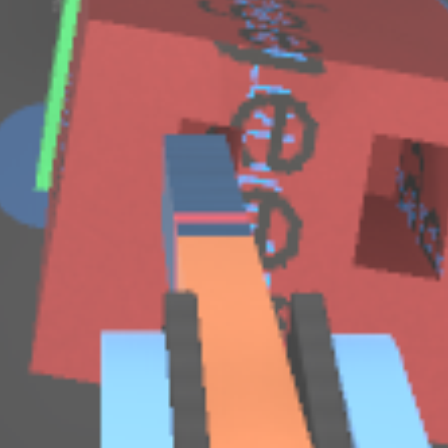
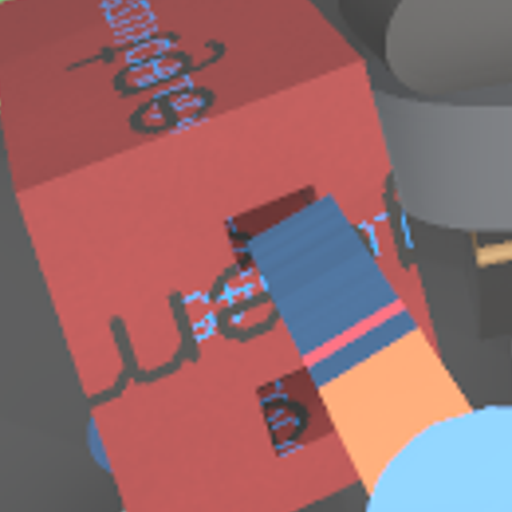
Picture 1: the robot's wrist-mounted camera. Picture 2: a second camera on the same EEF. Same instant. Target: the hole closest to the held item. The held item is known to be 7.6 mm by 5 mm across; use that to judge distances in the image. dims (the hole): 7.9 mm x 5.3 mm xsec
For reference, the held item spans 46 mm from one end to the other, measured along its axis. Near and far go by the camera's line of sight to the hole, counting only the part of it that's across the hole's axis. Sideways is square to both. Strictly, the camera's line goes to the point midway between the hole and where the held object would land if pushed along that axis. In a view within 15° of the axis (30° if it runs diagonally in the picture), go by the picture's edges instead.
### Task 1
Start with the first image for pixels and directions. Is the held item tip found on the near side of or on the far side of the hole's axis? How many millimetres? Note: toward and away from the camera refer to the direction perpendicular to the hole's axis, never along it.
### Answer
near side, 1 mm
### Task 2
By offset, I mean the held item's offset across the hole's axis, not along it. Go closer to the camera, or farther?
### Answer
Farther.
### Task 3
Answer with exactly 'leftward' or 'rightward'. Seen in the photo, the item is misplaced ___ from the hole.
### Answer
leftward
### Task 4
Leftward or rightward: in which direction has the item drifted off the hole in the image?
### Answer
Leftward
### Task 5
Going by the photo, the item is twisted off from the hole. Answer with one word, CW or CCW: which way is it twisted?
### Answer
CCW
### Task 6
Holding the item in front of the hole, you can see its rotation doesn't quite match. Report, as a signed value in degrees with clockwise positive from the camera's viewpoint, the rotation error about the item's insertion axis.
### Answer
-9 degrees
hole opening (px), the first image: (205, 172)
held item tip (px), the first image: (193, 183)
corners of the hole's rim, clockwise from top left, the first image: (182, 119), (244, 130), (229, 224), (167, 214)
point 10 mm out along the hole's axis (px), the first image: (215, 219)
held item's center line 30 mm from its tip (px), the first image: (231, 381)
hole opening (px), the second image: (277, 230)
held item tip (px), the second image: (300, 242)
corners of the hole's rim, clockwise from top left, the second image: (224, 221), (313, 185), (328, 238), (240, 275)
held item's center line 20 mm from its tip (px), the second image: (386, 393)
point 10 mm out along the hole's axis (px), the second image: (312, 292)
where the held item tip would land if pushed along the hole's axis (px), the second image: (281, 211)
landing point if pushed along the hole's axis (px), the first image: (189, 159)
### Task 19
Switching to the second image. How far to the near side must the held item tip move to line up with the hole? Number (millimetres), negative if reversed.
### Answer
-1
